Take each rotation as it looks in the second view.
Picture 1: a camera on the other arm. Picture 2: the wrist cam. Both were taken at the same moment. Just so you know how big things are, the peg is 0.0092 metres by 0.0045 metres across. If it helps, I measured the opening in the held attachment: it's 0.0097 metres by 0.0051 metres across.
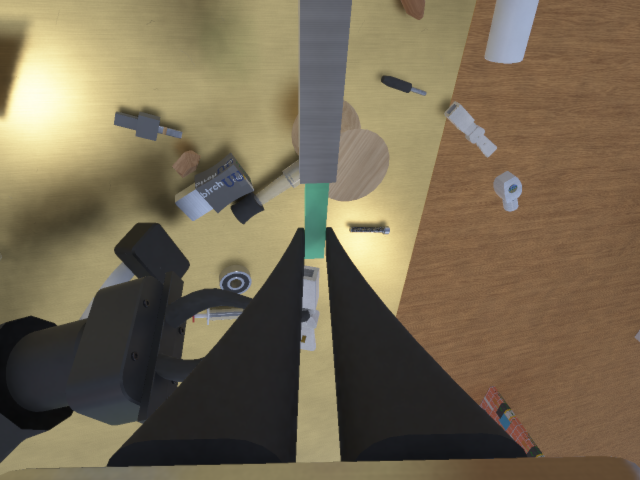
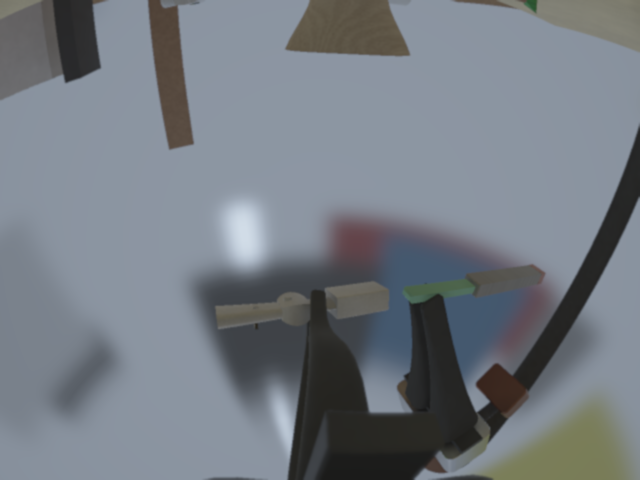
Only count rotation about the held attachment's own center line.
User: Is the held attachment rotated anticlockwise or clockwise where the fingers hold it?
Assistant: anticlockwise
